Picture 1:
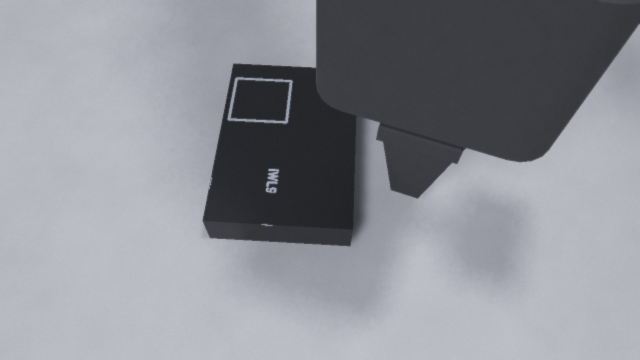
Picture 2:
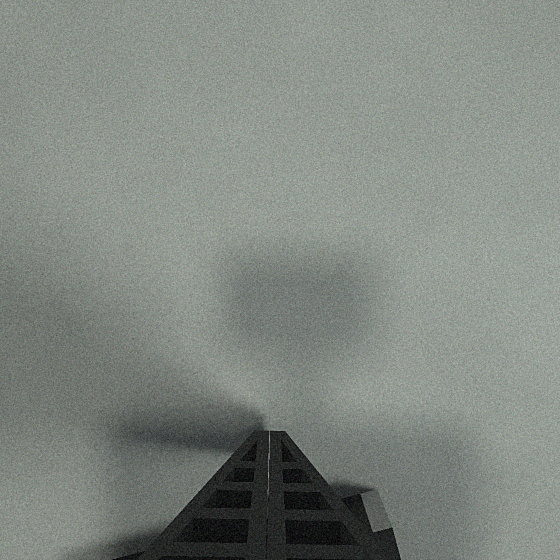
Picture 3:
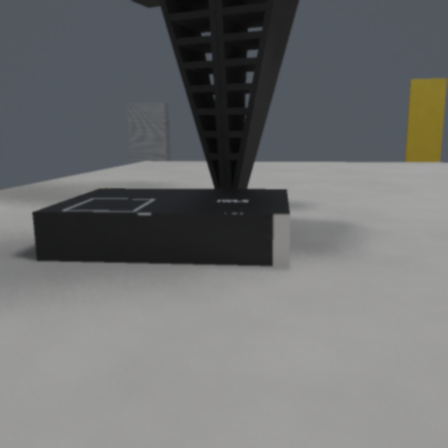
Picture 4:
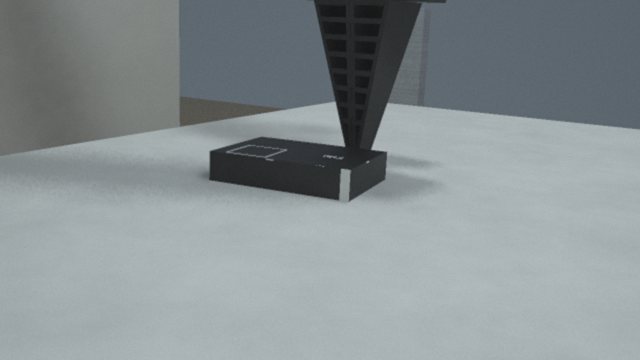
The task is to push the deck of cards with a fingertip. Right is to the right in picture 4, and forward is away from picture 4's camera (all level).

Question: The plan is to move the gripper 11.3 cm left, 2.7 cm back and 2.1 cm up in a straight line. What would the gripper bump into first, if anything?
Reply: The deck of cards
